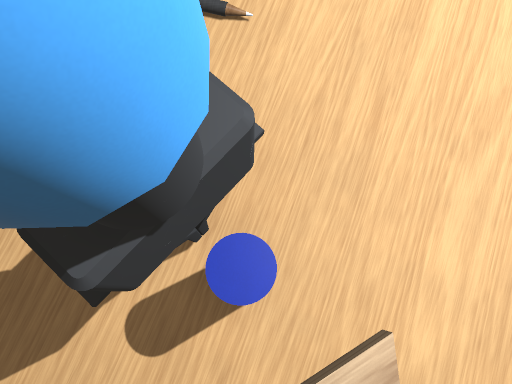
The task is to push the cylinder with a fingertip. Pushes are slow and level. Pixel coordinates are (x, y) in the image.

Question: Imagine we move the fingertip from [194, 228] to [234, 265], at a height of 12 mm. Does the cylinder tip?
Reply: No
